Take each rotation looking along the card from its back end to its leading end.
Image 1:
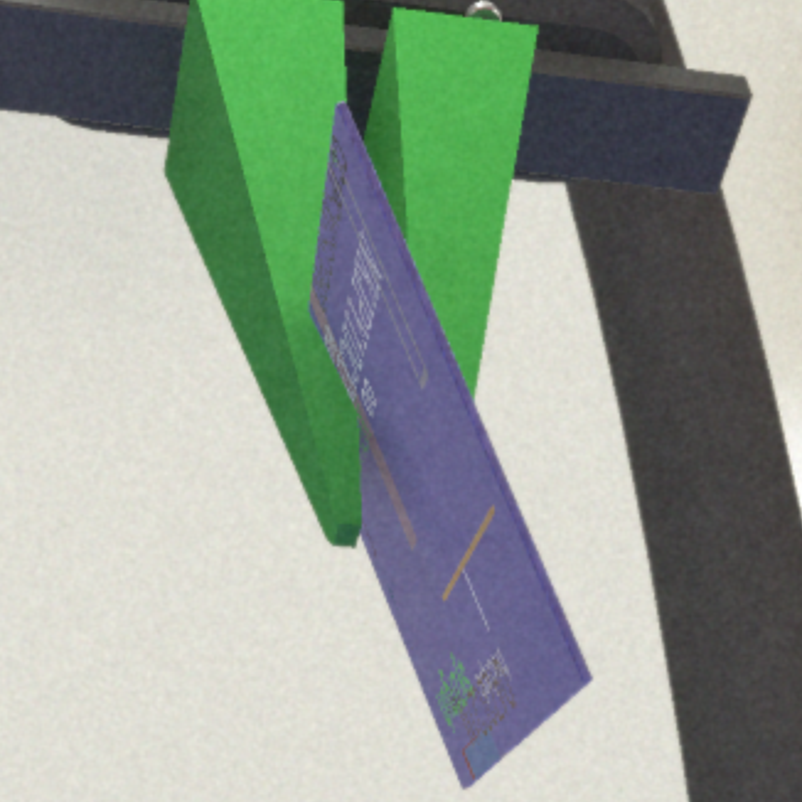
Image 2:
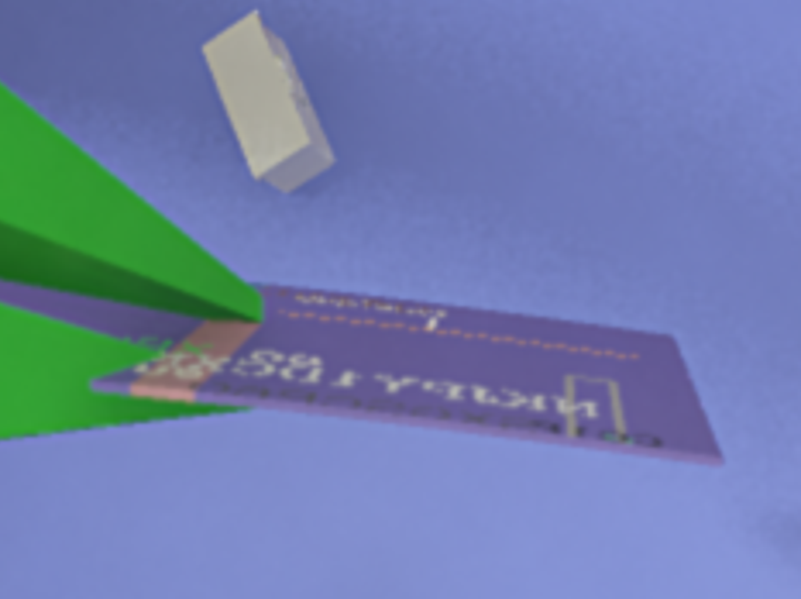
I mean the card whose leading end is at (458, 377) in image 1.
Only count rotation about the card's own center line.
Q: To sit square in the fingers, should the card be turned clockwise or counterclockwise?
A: Counterclockwise
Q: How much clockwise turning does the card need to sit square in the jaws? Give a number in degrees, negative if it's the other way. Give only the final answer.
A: -24
